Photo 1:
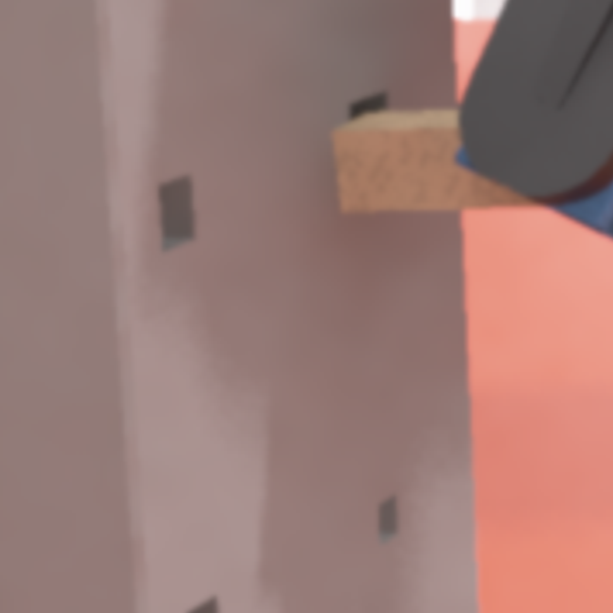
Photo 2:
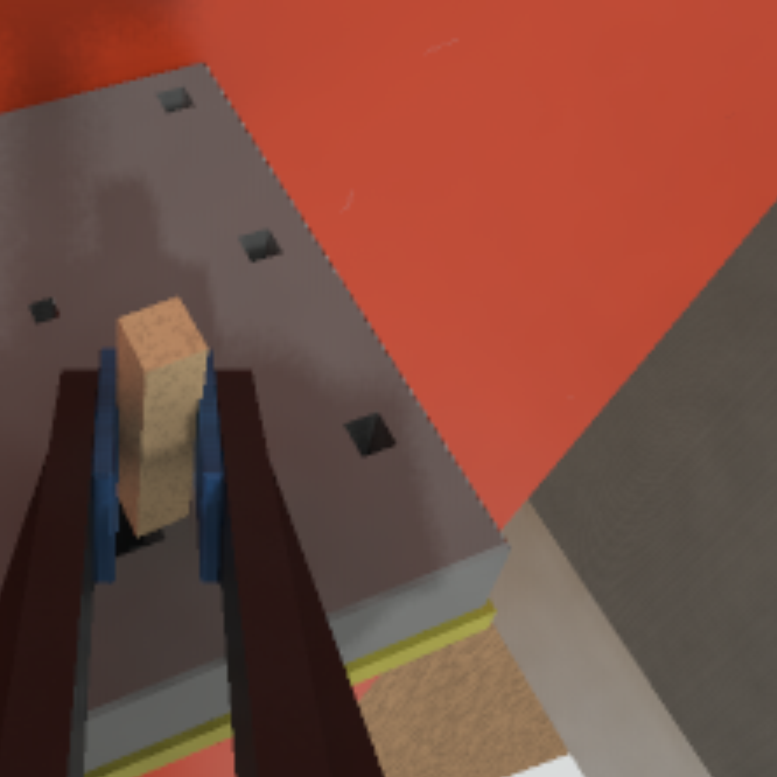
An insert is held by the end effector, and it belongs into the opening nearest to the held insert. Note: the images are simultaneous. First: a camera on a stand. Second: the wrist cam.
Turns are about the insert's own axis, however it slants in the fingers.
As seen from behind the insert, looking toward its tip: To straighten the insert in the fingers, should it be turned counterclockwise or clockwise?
clockwise

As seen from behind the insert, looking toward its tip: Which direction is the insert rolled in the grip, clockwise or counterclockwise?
counterclockwise

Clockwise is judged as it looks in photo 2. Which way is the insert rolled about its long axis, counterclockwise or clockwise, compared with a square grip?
counterclockwise
